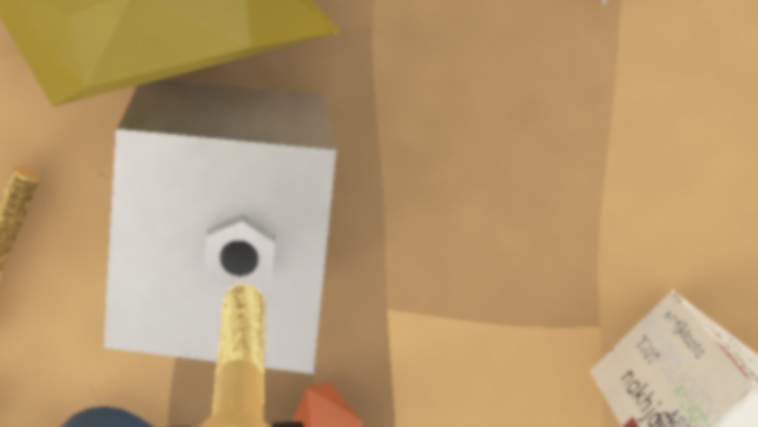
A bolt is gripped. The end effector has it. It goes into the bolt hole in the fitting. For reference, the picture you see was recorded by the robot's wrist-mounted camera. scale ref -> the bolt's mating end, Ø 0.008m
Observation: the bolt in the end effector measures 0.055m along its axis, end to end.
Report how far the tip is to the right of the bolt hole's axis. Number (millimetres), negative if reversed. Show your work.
Tip at (244, 302), bolt hole at (239, 258)
Gap along the axis ≈ 28.3 mm
Pushed straight in, it lands at (246, 243)
Its miss has a component of 6.8 px to the right
Scale that way ≈ 4.71 px/mm
Offset = 6.8 / 4.71 = 1.4 mm
Answer: 1.4

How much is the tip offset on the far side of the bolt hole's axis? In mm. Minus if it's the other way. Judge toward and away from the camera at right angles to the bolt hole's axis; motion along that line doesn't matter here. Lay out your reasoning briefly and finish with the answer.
Tip at (244, 302), bolt hole at (239, 258)
Gap along the axis ≈ 28.3 mm
Pushed straight in, it lands at (246, 243)
Its miss has a component of 15.0 px nearer to the camera
Scale that way ≈ 4.36 px/mm
Offset = 15.0 / 4.36 = 3.4 mm
Answer: -3.4

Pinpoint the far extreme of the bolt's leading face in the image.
(243, 320)

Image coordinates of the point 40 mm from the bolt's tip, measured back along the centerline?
(237, 415)

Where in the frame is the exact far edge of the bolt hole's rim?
(238, 276)

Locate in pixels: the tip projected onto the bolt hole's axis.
(235, 318)

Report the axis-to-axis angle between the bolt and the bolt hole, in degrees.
0°
